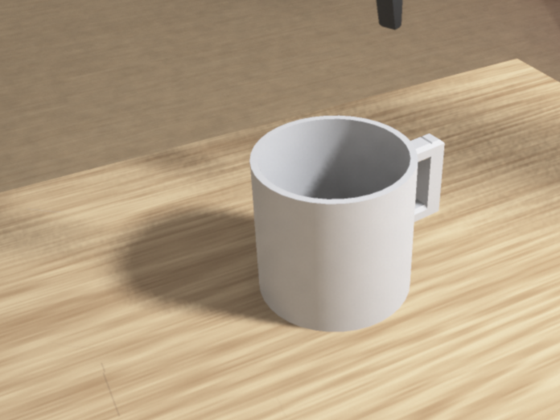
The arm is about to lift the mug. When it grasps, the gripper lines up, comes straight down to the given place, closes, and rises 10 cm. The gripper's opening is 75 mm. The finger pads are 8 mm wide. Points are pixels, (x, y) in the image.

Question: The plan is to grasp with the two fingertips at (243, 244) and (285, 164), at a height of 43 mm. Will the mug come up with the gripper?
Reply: No
